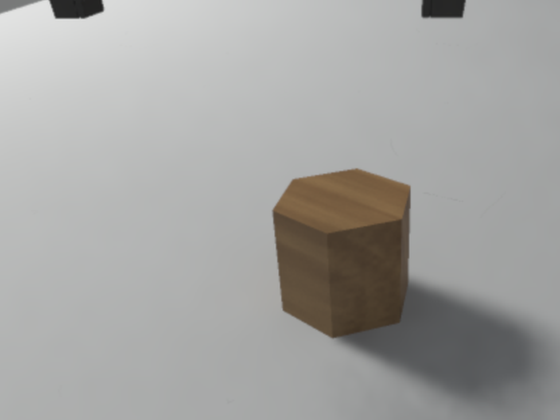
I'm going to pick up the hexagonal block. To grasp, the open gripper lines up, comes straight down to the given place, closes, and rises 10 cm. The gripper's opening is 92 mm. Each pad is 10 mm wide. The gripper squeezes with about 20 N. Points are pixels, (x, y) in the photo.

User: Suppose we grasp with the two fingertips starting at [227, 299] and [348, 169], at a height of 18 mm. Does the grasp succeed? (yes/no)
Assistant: no
